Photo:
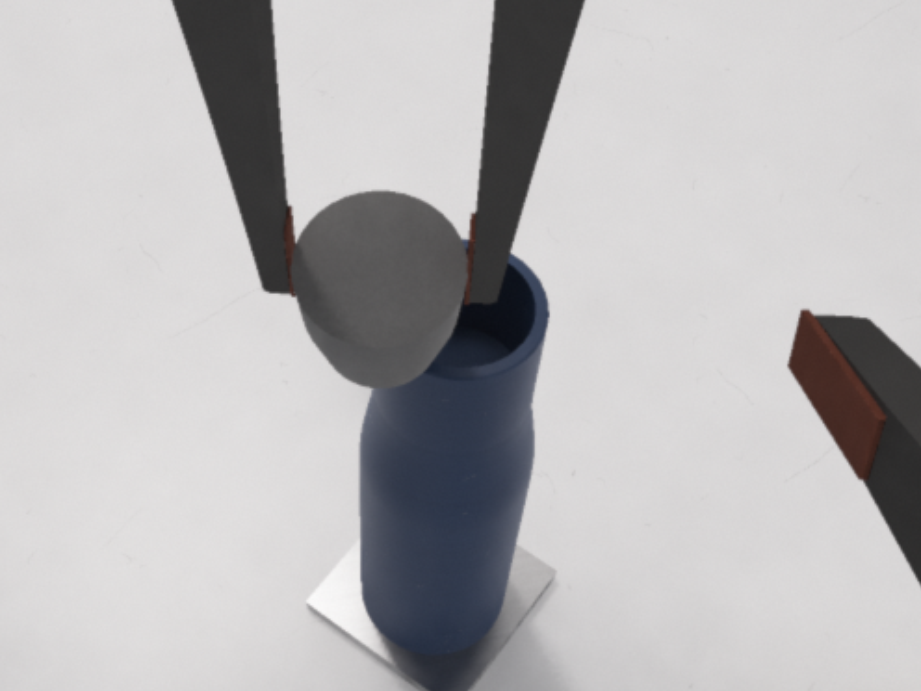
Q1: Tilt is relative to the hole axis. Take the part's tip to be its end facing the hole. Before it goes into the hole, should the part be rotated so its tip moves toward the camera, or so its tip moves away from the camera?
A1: It should be rotated so its tip moves toward the camera.
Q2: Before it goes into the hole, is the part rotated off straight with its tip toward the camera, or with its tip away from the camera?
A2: It's rotated with its tip away from the camera.
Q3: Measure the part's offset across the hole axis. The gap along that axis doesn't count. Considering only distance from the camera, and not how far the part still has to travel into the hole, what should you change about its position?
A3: Move it farther from the camera
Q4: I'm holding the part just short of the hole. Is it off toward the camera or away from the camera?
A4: It's off toward the camera.
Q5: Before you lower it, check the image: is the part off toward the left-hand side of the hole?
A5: Yes
